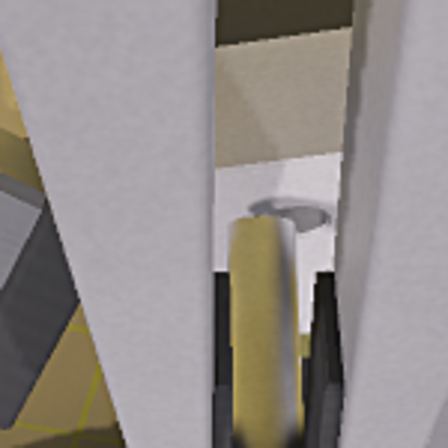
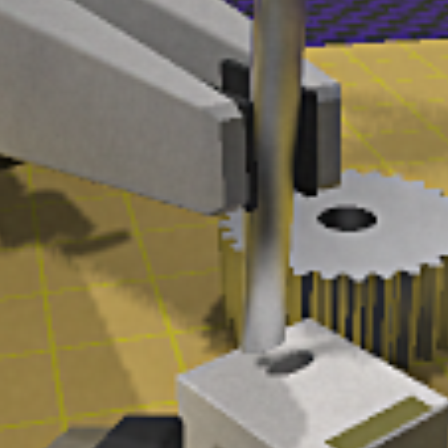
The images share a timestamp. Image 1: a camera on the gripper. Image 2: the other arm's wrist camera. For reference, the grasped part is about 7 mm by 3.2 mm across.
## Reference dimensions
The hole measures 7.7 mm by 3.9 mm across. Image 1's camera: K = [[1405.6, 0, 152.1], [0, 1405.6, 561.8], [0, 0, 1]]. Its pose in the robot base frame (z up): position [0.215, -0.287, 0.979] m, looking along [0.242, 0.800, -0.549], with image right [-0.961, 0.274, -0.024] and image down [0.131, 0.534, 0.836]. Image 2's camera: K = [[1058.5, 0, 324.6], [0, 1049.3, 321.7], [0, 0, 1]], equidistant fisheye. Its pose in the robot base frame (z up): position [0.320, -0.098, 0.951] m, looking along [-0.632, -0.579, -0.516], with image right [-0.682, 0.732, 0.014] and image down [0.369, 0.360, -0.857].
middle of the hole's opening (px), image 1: (290, 223)
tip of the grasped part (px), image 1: (261, 224)
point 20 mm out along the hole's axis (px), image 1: (297, 370)
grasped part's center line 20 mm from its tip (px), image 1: (264, 388)
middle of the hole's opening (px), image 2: (290, 362)
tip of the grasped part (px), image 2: (262, 346)
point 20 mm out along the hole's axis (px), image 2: (290, 235)
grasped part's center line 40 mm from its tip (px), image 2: (276, 81)
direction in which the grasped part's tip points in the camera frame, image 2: [-0.07, 0.81, 0.59]
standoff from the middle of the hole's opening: 2.5 mm
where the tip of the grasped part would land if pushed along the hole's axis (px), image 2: (262, 361)
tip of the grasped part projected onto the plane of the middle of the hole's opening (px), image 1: (260, 206)

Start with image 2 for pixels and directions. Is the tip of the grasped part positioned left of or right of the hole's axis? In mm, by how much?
left, 3.9 mm

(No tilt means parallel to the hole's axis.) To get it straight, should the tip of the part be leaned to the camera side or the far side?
Lean it 5° to the camera side.

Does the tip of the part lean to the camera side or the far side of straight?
It leans to the far side, by 5°.

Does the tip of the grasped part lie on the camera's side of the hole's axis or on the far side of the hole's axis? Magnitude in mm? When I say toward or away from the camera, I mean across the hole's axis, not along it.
far side, 0.4 mm

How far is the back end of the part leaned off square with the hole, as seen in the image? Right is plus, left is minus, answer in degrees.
3°

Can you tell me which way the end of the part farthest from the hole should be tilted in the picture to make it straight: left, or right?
Left

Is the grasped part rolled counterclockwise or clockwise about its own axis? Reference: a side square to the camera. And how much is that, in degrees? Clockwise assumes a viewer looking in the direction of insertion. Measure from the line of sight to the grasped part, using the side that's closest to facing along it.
Hard to tell from this view: somewhere between 4° counterclockwise and 38° counterclockwise. I'd look again from closer, or from another side.

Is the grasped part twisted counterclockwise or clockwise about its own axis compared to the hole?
clockwise
